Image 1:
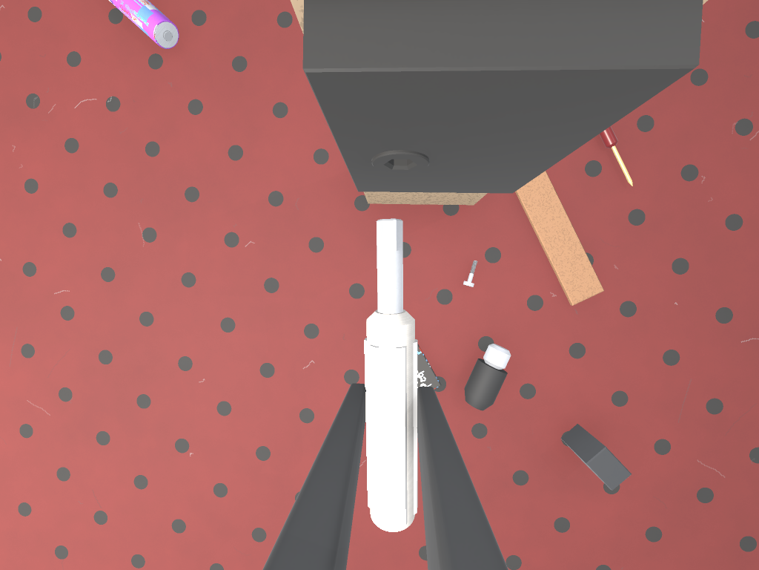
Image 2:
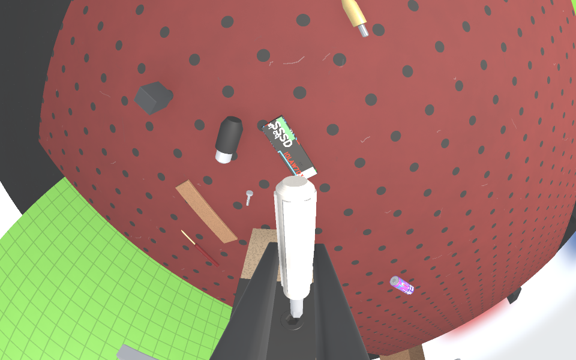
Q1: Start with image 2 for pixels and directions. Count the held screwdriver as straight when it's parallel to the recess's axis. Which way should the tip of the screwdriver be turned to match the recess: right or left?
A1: Left
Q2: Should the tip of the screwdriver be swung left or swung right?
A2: It should be swung left.
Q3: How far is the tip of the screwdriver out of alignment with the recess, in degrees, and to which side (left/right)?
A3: 2 degrees, right
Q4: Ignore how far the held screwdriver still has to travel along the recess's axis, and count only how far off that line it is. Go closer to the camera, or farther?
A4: Farther.
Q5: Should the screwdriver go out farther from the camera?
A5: Yes
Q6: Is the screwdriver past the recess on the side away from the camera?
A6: No
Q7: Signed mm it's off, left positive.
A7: -3 mm
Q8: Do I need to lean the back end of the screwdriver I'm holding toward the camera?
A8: Yes.
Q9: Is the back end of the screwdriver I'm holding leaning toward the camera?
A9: No.
